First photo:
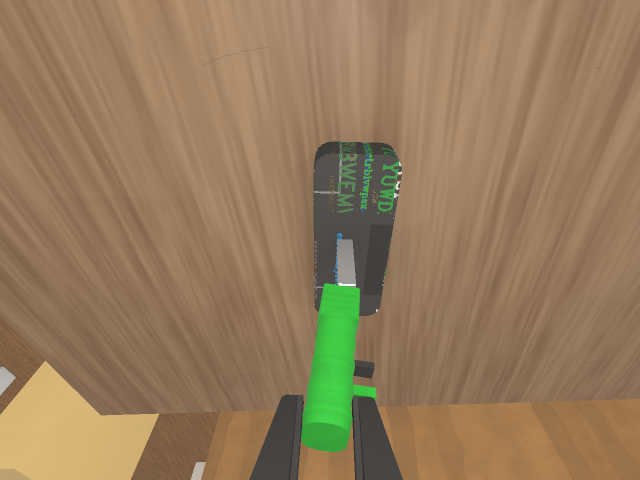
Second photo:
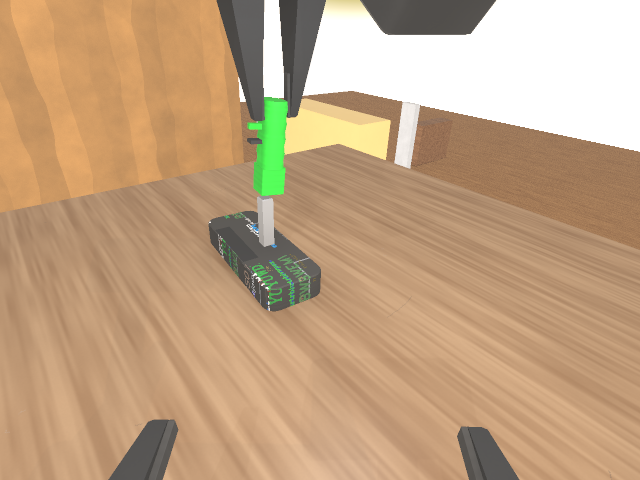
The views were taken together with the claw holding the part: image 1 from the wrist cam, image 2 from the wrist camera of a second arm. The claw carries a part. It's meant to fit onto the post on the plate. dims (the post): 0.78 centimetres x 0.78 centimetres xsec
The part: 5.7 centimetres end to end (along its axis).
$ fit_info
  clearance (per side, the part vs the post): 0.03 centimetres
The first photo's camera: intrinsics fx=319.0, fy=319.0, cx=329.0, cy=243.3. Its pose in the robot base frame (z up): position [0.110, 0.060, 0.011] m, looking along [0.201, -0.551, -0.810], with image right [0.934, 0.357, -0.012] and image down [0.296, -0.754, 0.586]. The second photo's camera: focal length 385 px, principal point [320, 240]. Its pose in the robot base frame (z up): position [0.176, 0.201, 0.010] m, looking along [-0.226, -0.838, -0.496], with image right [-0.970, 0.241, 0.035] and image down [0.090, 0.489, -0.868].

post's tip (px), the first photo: [346, 291]
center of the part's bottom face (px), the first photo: [340, 298]
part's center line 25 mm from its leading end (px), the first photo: [334, 346]
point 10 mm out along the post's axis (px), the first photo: [347, 308]
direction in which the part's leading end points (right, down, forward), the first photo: [0.11, -0.58, 0.81]
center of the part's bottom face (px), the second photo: [268, 191]
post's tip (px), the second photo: [265, 197]
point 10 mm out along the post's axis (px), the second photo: [264, 182]
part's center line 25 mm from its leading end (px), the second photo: [270, 153]
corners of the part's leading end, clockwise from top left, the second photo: [252, 187], [274, 186], [284, 194], [261, 196]
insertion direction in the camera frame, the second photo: [-0.04, 0.87, 0.50]
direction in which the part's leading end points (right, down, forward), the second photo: [-0.11, 0.89, 0.45]
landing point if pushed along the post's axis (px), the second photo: [268, 195]
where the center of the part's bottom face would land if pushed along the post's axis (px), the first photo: [340, 292]
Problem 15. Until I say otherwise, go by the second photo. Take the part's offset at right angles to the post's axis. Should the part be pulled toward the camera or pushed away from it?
pulled
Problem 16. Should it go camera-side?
Yes.
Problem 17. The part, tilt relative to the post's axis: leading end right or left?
left
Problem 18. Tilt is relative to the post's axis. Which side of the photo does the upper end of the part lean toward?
The right.
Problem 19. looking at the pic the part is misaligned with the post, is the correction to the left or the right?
to the left
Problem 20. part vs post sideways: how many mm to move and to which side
2.3 mm, left
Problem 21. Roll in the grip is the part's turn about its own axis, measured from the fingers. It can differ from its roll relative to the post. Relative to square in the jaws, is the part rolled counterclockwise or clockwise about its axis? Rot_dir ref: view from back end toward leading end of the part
clockwise
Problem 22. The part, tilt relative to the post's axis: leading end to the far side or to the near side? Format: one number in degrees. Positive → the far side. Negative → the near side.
-2
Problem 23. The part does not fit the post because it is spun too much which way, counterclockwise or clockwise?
clockwise
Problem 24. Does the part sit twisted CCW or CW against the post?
It sits twisted 4° CW.
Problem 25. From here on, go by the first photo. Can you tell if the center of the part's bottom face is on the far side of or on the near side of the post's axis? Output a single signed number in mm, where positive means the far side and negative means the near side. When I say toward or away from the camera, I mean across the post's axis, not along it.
0.6
